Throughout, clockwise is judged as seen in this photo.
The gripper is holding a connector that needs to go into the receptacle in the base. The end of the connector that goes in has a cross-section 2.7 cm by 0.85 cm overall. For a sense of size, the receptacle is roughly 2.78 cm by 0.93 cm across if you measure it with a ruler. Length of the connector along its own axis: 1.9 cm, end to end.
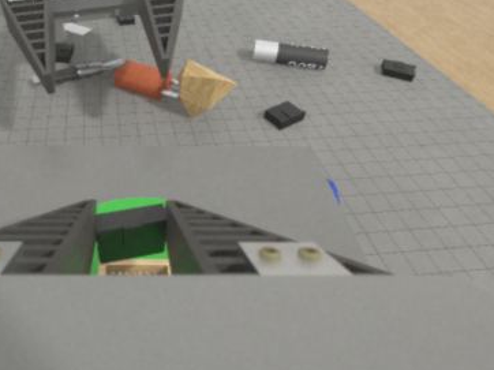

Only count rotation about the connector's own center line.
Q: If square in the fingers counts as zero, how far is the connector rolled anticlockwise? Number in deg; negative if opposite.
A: 13
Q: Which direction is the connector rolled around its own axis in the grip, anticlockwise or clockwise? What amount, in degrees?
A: 13° anticlockwise
